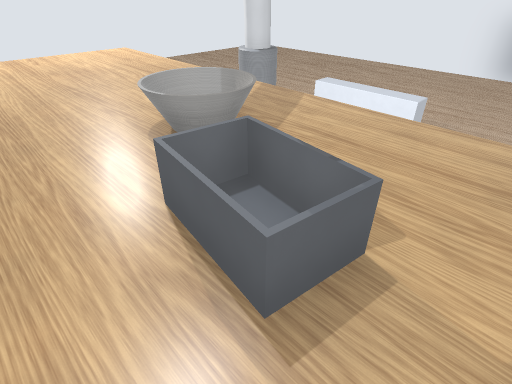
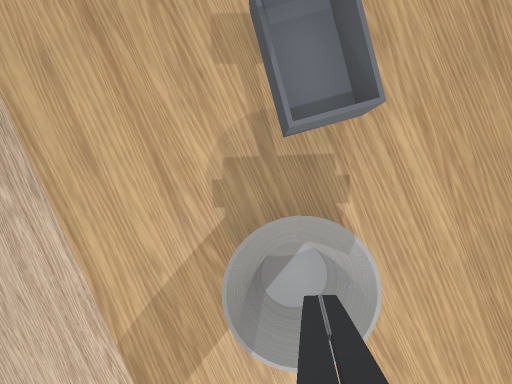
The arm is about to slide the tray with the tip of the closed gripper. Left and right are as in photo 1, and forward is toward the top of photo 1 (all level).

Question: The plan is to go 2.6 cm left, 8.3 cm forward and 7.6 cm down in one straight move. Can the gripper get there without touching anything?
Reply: Yes
